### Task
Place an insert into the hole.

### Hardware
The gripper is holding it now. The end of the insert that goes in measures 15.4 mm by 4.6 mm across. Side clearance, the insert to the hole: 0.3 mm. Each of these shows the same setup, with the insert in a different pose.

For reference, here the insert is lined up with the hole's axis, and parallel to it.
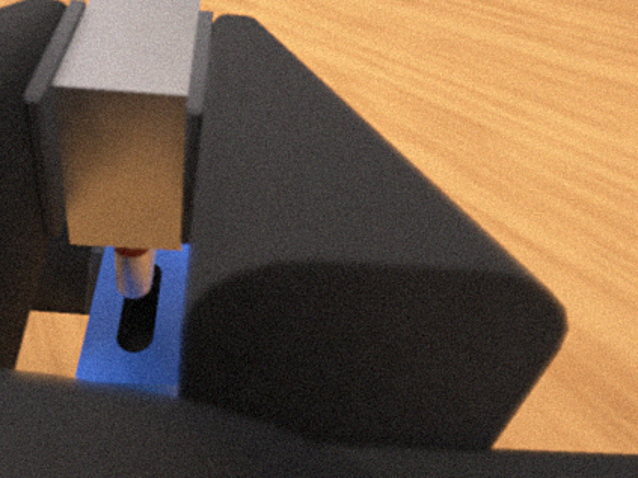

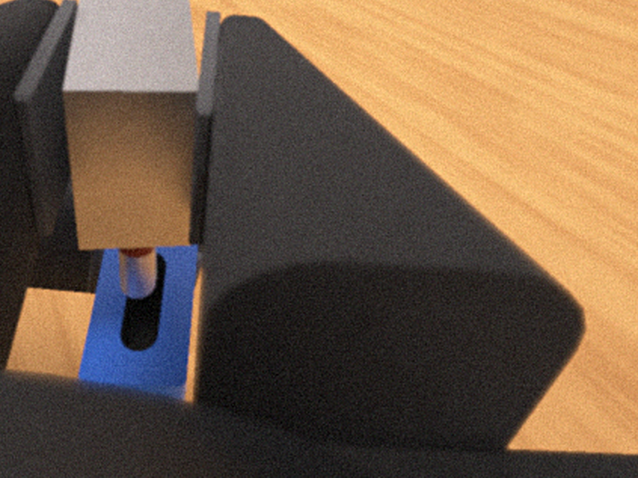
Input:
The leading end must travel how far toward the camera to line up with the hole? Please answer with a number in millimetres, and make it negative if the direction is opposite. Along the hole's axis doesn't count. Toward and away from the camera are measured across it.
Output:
2.2
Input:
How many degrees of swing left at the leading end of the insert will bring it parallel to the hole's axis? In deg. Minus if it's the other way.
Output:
0
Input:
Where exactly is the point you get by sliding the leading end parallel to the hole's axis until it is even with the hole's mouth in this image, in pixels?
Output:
(139, 285)
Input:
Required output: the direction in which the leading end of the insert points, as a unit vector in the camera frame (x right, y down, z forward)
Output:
[-0.10, 0.79, 0.60]
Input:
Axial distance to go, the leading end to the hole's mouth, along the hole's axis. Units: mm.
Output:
8.0 mm

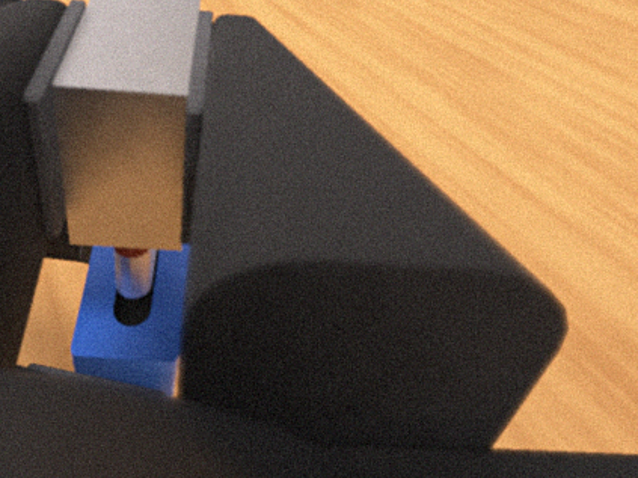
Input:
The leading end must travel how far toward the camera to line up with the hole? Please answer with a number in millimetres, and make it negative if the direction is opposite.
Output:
0.1
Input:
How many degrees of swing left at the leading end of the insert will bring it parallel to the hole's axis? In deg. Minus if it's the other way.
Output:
1
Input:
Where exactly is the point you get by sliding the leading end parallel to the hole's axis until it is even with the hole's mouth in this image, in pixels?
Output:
(139, 272)
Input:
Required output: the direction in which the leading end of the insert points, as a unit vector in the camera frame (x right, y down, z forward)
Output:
[-0.10, 0.79, 0.60]
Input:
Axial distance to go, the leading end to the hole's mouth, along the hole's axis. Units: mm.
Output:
4.9 mm

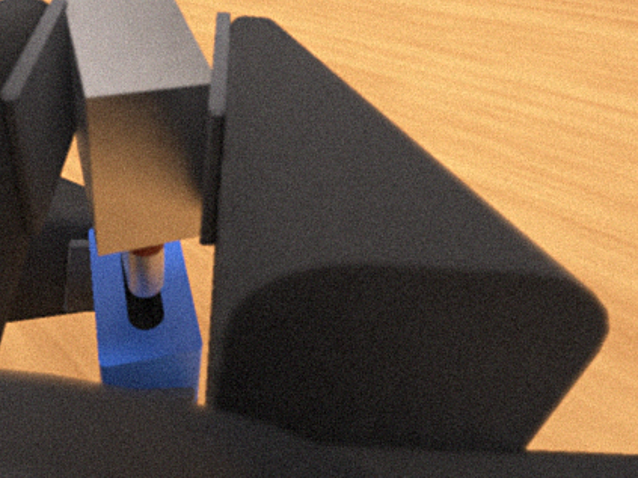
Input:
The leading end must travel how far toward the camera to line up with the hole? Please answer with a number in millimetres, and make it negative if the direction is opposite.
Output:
-2.1
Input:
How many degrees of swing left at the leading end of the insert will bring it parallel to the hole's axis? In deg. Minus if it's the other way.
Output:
0
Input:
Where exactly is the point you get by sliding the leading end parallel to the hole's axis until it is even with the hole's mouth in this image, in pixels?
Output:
(138, 295)
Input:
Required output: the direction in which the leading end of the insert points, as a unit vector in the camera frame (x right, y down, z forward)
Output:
[-0.10, 0.79, 0.60]
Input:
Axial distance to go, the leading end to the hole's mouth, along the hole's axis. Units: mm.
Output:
9.2 mm

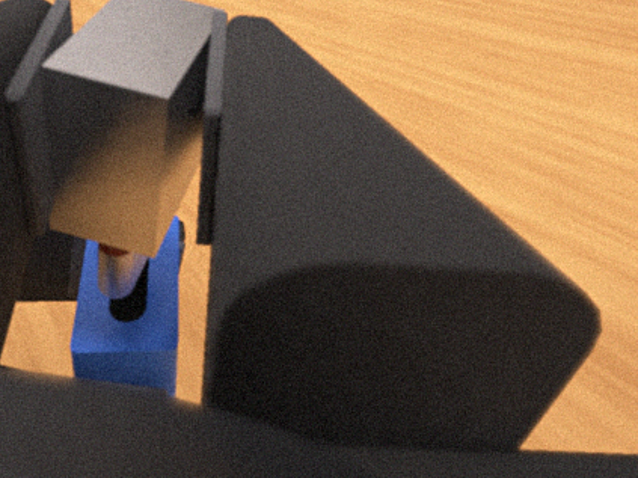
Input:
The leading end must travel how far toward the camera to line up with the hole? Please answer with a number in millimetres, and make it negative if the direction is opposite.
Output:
-2.6
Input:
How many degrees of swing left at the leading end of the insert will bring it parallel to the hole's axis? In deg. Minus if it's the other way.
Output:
-3
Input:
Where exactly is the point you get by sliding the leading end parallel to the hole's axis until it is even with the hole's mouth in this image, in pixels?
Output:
(132, 289)
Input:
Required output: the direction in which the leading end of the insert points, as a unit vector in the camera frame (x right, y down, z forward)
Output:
[-0.15, 0.80, 0.58]
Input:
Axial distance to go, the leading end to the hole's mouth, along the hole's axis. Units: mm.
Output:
7.1 mm

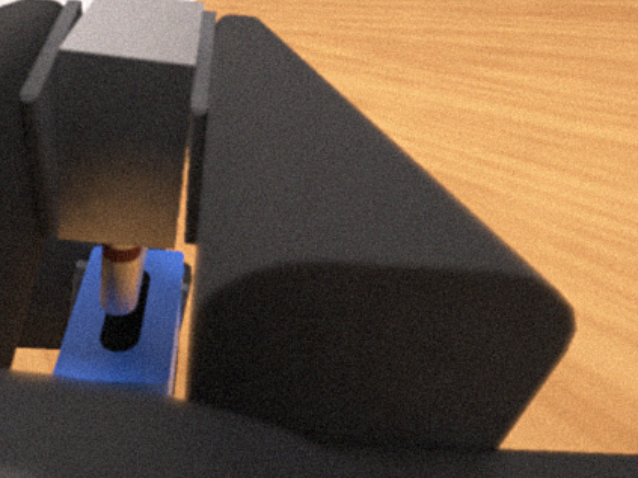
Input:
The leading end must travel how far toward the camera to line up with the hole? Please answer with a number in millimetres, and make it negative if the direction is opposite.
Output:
-1.7
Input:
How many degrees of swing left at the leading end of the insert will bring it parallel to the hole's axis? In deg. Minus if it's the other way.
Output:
-3
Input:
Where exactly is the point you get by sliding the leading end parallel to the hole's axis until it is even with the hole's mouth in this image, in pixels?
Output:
(125, 315)
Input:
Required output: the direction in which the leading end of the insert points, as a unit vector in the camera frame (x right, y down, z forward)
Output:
[-0.14, 0.88, 0.44]
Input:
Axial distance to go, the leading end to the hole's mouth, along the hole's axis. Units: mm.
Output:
7.3 mm

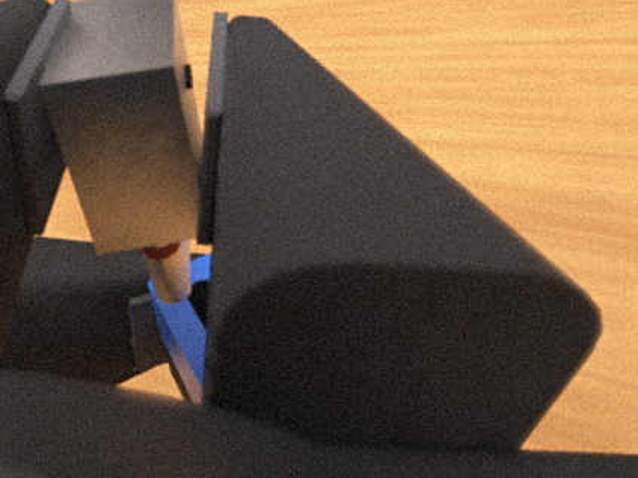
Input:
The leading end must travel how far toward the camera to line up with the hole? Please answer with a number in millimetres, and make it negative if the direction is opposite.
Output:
-2.4
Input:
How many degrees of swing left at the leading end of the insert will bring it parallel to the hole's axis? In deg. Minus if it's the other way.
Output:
2
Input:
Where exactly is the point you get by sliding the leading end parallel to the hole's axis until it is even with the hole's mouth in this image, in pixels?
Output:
(190, 336)
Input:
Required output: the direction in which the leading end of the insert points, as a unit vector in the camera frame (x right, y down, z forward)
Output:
[0.11, 0.83, 0.54]
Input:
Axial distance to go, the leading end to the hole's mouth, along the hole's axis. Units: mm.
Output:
16.1 mm

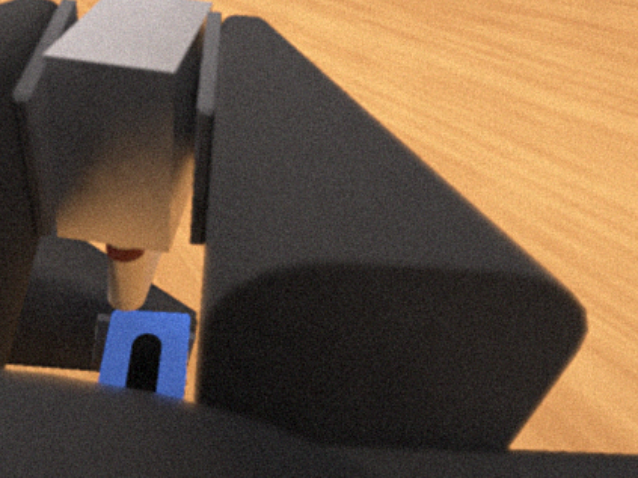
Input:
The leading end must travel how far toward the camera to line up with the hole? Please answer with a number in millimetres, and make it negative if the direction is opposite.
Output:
-2.9
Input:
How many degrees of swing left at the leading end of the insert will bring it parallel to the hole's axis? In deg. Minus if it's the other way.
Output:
-1
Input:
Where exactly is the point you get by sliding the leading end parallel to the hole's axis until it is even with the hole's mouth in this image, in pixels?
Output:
(140, 392)
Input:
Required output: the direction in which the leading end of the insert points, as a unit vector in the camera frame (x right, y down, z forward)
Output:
[-0.09, 0.87, 0.49]
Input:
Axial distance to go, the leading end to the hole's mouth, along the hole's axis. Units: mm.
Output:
30.4 mm
